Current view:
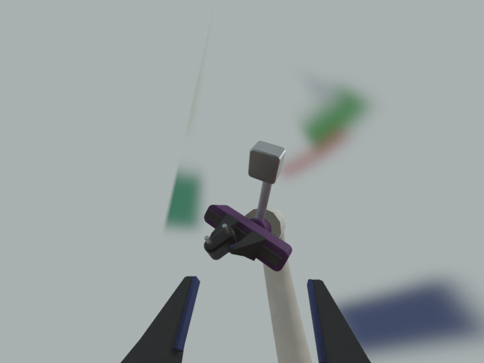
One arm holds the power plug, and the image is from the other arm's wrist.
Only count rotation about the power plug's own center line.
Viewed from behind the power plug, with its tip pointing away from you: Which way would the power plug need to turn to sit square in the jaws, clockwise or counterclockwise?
Clockwise
